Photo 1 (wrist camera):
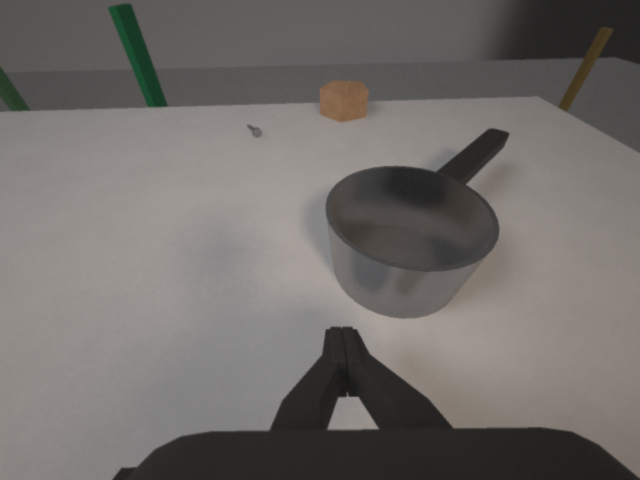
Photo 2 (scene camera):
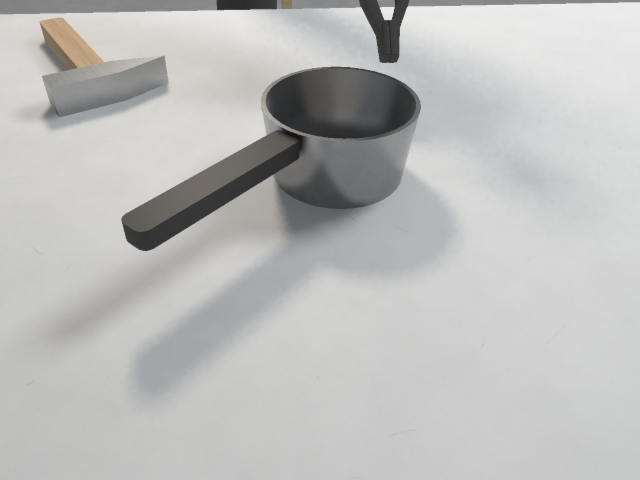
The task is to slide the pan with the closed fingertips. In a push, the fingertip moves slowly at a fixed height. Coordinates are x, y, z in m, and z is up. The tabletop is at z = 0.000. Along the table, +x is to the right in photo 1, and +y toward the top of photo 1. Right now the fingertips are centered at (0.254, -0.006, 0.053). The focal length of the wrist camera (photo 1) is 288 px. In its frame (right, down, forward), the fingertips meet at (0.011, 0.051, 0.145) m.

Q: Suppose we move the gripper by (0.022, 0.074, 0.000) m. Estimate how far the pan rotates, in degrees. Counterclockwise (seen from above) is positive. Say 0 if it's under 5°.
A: -9

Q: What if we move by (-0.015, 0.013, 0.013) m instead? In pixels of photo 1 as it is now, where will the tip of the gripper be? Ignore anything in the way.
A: (311, 303)

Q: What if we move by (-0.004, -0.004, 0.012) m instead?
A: (335, 336)

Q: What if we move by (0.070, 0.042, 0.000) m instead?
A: (453, 275)

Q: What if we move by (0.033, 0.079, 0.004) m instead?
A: (383, 229)
